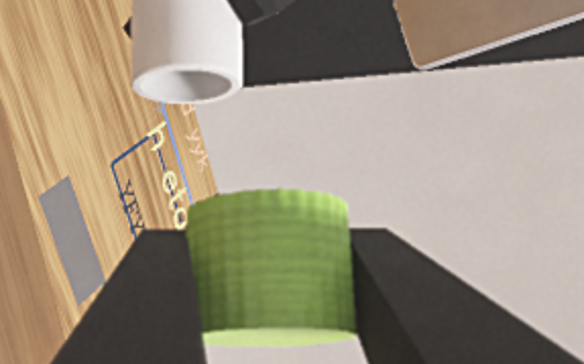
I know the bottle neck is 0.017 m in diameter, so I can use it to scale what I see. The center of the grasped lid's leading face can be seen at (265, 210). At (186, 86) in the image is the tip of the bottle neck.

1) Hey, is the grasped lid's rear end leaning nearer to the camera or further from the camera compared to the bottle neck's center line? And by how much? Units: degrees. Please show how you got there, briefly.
If it were straight, the grasped lid would be seen about 78° from end-on
It's seen about 76° from end-on
Its rear end leans 78 - 76 = 2° nearer to the camera, so its leading end points further from the camera
So: Nearer, 2 degrees

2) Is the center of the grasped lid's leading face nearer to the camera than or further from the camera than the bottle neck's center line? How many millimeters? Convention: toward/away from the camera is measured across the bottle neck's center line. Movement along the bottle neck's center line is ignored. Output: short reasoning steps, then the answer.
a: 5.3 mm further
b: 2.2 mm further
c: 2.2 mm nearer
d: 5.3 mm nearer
Leading end at (265, 210), bottle neck at (186, 86)
Gap along the axis ≈ 20.5 mm
Pushed straight on, it lands at (262, 71)
Its miss has a component of 12.5 px nearer to the camera
Scale that way ≈ 2.38 px/mm
Offset = 12.5 / 2.38 = 5.3 mm
So: d

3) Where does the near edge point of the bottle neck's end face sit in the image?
(183, 66)

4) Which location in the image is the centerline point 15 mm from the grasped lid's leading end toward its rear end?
(270, 317)

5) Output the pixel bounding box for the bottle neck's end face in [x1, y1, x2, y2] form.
[130, 65, 242, 104]

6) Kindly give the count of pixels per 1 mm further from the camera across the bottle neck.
2.3

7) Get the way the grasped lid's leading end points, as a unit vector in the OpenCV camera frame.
[-0.01, -0.96, 0.27]

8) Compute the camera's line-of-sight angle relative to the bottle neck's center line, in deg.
70 degrees

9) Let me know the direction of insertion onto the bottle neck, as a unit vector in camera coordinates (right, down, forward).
[0.01, -0.97, 0.24]

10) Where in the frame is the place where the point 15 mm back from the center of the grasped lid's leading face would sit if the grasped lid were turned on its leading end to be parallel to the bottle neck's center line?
(268, 318)

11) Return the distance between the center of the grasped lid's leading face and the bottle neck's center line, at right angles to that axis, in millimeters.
12.4 mm
